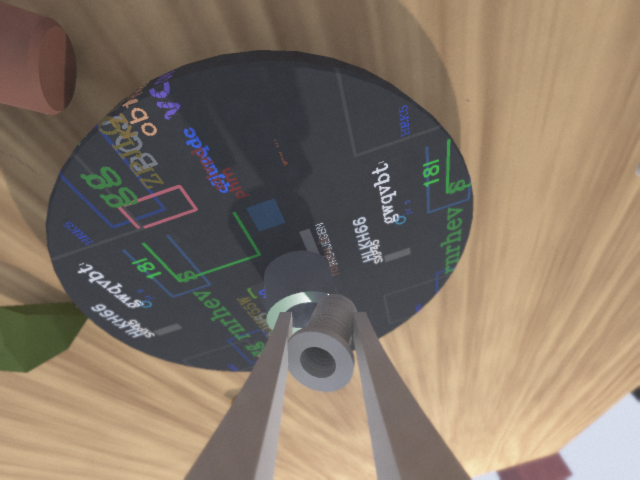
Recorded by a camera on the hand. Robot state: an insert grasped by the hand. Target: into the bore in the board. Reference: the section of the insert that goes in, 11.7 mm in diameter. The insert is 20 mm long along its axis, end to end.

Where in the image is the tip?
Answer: (336, 312)

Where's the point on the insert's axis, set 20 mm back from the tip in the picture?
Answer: (317, 362)

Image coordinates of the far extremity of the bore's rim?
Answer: (308, 327)

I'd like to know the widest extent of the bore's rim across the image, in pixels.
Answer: 44 px

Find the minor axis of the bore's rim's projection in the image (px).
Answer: 25 px

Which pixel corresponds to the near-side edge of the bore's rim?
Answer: (301, 303)

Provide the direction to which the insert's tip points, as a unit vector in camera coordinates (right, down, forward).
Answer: [0.26, -0.30, 0.92]

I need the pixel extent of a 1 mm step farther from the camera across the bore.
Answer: 1.9

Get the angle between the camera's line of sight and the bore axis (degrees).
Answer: 57°

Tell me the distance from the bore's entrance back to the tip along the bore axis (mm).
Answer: 3.4 mm

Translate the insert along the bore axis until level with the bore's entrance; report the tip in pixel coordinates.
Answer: (333, 302)

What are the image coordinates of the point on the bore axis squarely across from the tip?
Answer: (306, 325)

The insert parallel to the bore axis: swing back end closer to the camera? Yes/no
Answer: No

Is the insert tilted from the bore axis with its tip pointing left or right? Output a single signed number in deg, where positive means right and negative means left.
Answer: 21

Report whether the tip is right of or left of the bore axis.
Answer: Right

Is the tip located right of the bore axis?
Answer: Yes

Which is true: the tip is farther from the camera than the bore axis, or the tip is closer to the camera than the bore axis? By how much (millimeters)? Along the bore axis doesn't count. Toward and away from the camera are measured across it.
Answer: Closer, 3.2 mm

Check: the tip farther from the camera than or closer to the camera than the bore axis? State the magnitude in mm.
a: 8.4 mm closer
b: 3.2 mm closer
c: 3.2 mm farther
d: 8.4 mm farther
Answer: b

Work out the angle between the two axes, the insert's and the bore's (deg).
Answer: 34°
